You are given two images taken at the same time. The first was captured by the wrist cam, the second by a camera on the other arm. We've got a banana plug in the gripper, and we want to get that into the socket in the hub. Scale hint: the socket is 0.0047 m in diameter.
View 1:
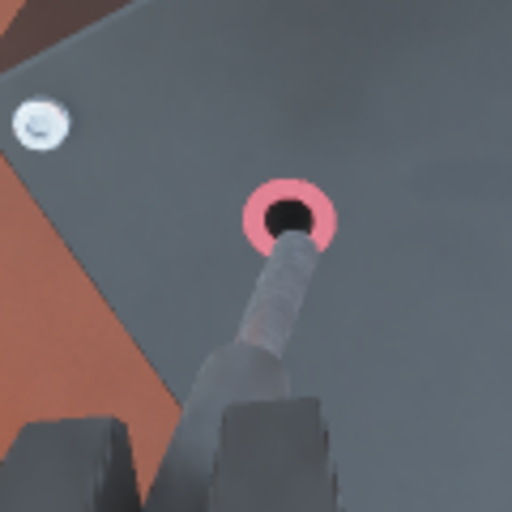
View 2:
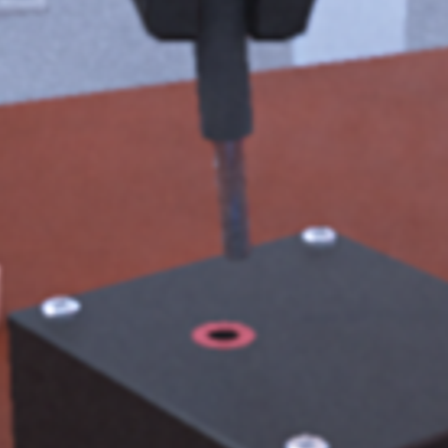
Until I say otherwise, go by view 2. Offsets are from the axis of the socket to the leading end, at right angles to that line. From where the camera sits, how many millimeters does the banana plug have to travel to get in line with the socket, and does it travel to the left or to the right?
2 mm, to the left

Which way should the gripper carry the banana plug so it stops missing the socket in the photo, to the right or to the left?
It should carry it to the left.

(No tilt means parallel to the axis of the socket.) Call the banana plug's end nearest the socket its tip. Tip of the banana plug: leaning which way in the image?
Right

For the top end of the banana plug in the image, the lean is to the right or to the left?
left

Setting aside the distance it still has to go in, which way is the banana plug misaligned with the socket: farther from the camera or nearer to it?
Farther

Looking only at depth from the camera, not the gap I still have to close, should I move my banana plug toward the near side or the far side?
Toward the near side.

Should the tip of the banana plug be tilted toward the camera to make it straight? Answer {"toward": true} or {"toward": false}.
{"toward": true}

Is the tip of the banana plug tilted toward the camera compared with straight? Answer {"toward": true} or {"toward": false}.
{"toward": false}

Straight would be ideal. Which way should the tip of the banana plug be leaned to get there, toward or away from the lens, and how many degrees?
Toward the lens, 5°
